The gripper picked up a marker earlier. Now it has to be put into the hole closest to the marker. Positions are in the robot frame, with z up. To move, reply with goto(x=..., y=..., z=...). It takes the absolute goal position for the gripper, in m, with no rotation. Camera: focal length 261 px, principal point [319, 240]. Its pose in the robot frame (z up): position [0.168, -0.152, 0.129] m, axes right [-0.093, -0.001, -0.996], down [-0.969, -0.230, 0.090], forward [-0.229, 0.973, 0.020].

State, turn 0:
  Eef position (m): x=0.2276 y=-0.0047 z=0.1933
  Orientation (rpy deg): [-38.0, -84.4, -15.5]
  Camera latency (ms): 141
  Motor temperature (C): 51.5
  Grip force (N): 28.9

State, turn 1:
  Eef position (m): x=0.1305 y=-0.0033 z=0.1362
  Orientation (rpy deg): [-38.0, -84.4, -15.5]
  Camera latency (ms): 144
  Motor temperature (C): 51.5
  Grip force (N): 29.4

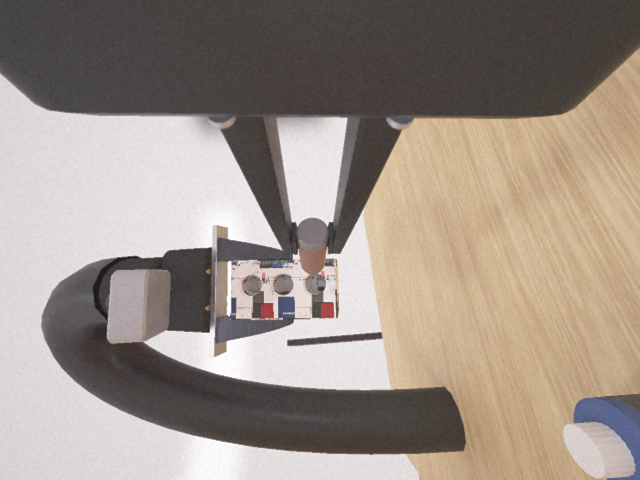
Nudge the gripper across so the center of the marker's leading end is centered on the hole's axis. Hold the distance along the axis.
goto(x=0.1252, y=-0.0054, z=0.1346)
